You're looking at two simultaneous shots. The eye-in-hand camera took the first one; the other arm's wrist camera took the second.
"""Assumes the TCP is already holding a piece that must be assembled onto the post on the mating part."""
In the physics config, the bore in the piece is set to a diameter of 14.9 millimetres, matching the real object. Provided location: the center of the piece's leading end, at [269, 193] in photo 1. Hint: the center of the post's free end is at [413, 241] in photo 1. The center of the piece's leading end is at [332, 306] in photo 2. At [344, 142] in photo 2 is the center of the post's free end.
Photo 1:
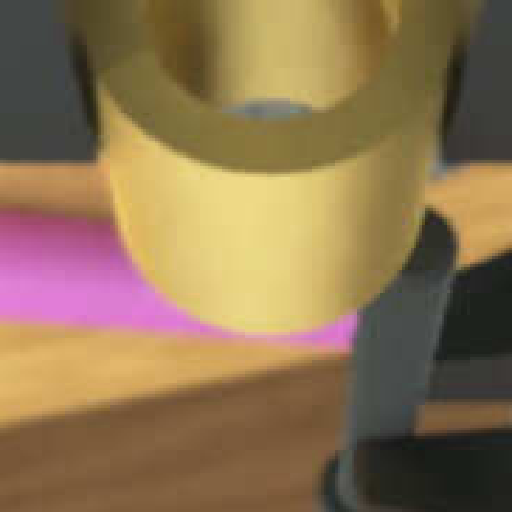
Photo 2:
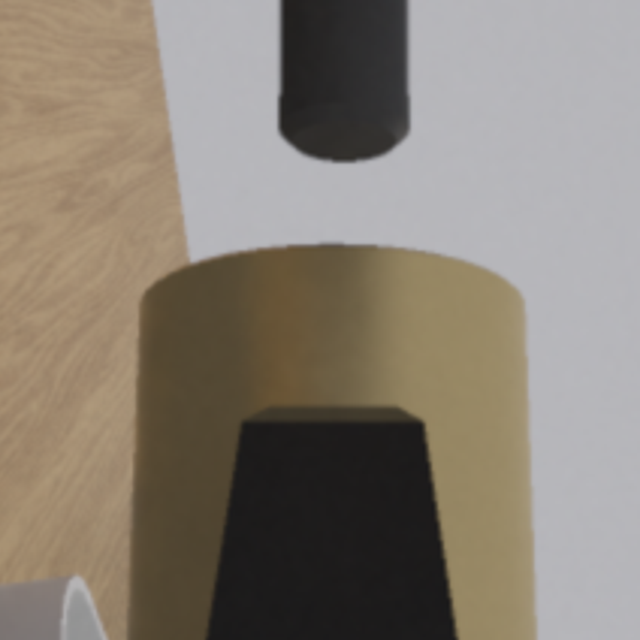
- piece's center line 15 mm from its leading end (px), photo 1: [269, 64]
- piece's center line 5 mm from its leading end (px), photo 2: [332, 391]
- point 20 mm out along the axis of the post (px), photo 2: [344, 523]
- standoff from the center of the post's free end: 5.6 mm
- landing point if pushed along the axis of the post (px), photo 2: [333, 215]
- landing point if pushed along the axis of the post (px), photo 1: [269, 233]
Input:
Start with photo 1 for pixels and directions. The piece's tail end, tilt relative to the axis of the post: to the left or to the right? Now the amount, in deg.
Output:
0°
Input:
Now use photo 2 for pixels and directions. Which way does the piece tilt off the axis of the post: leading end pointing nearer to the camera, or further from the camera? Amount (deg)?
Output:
0°
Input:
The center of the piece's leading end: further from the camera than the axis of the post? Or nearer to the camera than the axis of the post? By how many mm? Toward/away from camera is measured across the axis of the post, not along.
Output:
further, 10.7 mm
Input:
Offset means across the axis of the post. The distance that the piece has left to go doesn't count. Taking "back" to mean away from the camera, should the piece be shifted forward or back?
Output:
forward
